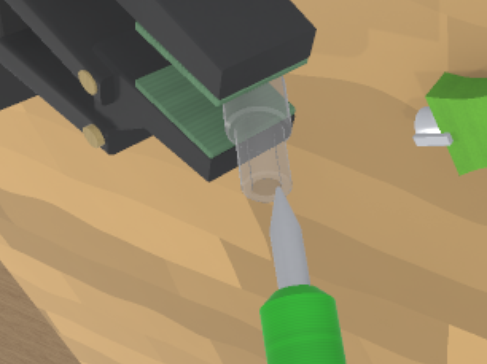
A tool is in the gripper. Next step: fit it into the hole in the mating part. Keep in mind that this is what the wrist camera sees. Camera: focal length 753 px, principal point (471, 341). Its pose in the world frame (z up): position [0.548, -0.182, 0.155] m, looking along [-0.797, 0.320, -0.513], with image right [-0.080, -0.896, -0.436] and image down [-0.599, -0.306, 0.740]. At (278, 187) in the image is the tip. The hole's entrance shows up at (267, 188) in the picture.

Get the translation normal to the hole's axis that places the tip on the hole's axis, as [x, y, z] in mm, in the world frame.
[-15.0, 5.8, 0.0]
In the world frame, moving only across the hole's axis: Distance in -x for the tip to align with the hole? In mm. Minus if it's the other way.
+15
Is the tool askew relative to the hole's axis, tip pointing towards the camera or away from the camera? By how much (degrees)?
Towards, 10.6 deg
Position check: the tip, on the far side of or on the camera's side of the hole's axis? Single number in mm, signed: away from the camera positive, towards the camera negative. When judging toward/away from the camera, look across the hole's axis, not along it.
-16
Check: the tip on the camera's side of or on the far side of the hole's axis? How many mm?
Camera's side, 16 mm
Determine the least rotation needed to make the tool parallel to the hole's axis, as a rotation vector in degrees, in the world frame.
[1, 8, 7]
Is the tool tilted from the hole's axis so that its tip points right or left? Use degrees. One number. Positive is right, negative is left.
-1.1
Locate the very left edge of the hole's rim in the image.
(252, 190)
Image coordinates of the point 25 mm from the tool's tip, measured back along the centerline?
(305, 352)
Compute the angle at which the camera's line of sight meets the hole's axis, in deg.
52.5 deg
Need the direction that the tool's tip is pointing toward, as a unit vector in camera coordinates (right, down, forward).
[-0.21, -0.95, 0.23]
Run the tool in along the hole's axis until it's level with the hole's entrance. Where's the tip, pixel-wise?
(269, 122)
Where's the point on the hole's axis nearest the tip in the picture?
(275, 249)
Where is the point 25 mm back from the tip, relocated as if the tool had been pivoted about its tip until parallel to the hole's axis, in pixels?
(300, 340)
